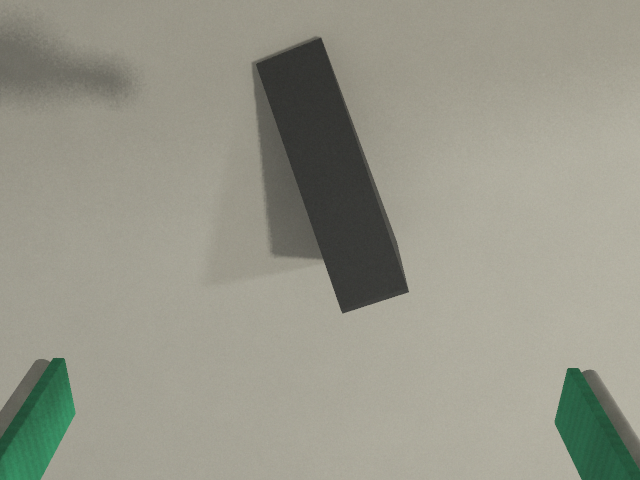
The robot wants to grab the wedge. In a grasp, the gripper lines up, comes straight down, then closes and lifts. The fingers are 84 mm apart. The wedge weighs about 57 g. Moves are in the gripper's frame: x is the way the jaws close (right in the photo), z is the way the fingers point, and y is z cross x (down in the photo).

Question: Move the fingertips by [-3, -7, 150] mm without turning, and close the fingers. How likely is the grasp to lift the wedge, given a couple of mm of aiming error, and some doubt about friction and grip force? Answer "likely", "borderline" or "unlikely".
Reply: unlikely

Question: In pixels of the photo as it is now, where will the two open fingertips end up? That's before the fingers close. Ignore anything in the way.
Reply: [205, 119] and [421, 123]
